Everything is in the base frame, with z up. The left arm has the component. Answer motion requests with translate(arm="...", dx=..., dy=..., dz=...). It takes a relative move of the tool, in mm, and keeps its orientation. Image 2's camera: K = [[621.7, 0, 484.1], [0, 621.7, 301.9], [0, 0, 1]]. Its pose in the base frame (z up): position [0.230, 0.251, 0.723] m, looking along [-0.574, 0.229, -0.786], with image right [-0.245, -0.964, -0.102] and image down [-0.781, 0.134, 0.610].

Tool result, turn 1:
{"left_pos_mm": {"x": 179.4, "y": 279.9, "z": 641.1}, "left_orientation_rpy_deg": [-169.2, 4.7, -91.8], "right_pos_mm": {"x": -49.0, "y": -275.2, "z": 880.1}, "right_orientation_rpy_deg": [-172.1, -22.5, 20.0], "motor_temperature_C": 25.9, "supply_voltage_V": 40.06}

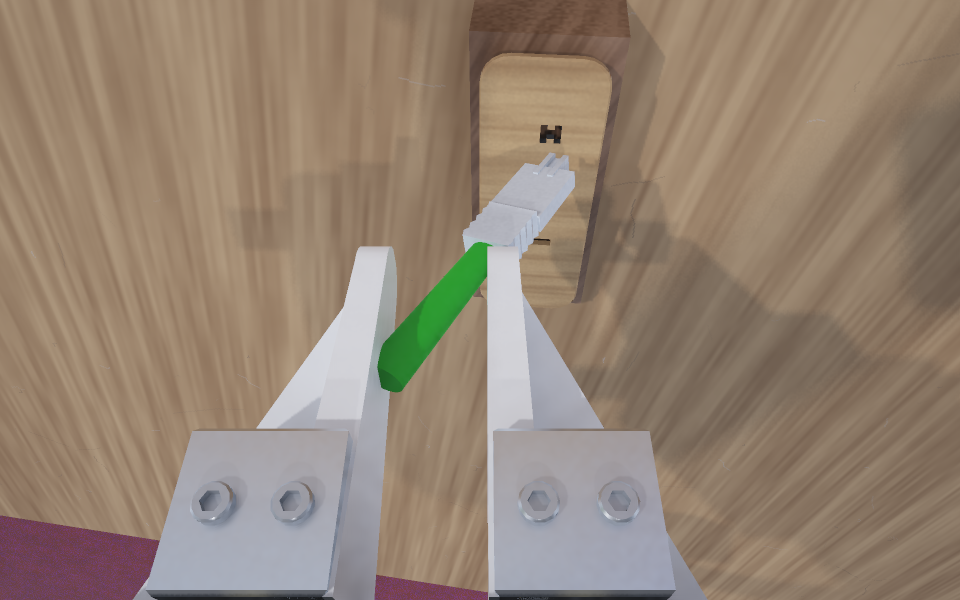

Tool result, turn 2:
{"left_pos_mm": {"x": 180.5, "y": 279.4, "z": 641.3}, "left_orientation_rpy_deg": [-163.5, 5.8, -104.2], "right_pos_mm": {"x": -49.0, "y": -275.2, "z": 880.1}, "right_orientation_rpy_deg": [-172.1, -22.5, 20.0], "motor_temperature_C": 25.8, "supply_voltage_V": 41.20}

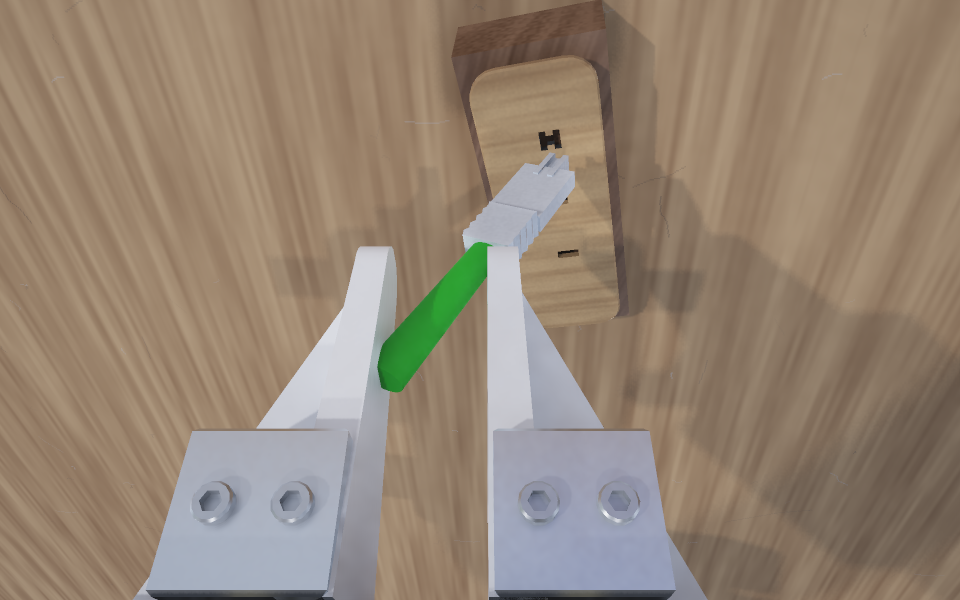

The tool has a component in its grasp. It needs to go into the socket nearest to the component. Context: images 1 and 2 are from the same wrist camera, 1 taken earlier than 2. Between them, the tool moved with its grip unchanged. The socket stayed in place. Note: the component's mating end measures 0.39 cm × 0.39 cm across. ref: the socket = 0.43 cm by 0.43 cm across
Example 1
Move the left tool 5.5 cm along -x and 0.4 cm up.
translate(arm="left", dx=-55.0, dy=0.0, dz=4.0)
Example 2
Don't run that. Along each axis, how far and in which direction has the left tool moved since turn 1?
{"x": 1.1, "y": -0.5, "z": 0.2}
